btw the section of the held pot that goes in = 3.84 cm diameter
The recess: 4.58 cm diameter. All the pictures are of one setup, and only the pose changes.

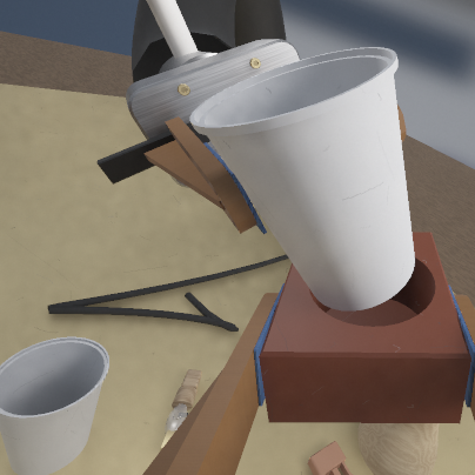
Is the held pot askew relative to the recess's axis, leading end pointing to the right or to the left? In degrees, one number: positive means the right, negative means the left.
15
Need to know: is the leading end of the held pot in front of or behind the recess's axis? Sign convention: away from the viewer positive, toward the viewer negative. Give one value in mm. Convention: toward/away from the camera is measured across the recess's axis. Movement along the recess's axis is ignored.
-0.7
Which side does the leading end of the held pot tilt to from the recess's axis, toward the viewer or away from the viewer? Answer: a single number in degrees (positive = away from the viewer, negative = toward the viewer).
10
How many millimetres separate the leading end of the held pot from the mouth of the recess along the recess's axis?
6.6 mm

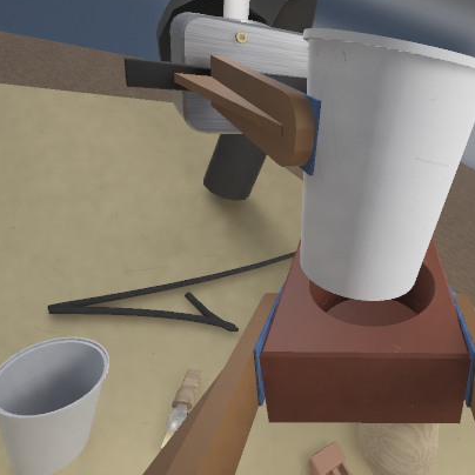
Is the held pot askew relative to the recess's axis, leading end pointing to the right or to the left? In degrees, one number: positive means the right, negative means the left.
-10
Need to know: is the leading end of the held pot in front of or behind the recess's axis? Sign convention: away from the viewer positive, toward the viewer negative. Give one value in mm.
-7.6
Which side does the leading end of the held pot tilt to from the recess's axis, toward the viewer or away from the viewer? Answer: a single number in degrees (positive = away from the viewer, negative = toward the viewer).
-6
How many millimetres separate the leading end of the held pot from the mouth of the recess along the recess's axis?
11.7 mm

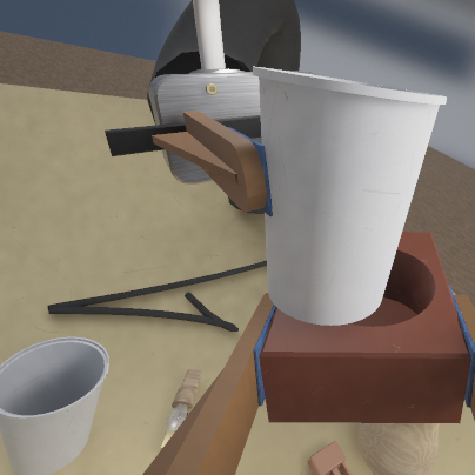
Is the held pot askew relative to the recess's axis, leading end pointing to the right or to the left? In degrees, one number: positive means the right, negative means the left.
-8
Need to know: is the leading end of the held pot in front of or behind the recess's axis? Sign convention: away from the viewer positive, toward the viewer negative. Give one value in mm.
-7.6
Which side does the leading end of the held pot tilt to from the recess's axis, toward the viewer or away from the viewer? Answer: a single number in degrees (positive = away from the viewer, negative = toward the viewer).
-5
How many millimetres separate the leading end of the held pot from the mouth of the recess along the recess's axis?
3.3 mm
